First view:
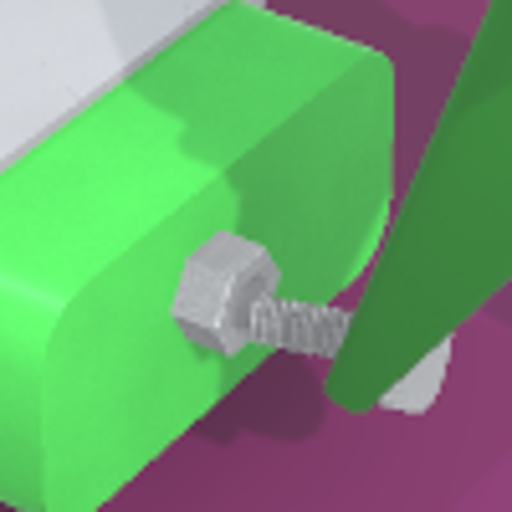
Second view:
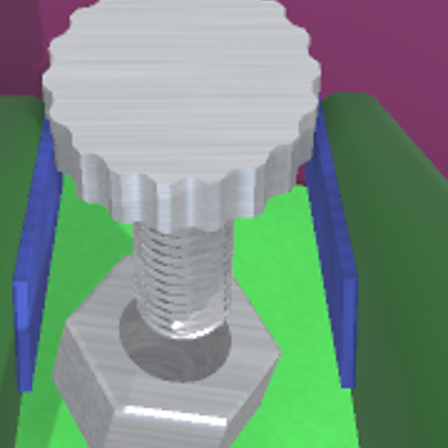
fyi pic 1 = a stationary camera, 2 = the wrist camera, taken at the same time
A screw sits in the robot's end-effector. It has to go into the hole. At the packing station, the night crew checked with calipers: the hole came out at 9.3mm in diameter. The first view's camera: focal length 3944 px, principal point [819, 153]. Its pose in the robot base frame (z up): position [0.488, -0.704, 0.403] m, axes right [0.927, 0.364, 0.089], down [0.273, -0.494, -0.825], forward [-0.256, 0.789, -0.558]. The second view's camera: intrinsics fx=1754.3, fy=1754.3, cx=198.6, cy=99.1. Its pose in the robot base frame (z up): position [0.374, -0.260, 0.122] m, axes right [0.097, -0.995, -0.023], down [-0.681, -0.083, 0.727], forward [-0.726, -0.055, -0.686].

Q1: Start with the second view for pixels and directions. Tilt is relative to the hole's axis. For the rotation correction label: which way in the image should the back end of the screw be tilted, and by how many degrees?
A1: Right, 10.2°

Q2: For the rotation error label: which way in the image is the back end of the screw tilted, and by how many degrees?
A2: Left, 10.2°

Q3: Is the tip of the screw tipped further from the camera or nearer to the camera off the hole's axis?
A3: further

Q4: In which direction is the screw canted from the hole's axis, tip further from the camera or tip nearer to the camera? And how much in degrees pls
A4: 6.2 deg further

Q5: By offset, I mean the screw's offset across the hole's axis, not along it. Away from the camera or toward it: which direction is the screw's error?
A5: Away from the camera.

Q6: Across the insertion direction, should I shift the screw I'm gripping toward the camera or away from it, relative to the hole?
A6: I should shift it toward the camera.

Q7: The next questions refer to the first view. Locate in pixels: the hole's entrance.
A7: [249, 302]

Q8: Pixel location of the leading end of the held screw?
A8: [258, 318]

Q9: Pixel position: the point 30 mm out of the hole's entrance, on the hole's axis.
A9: [415, 368]

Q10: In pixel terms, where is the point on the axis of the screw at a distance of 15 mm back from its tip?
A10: [349, 336]

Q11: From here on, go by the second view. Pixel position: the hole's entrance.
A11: [175, 334]

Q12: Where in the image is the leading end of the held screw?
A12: [184, 300]

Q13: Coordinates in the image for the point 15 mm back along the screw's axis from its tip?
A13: [182, 190]

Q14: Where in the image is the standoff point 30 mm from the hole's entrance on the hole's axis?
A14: [257, 85]

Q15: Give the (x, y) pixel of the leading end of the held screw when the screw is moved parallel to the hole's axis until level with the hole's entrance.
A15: [179, 313]

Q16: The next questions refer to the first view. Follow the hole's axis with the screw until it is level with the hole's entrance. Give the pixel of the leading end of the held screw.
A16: [248, 314]
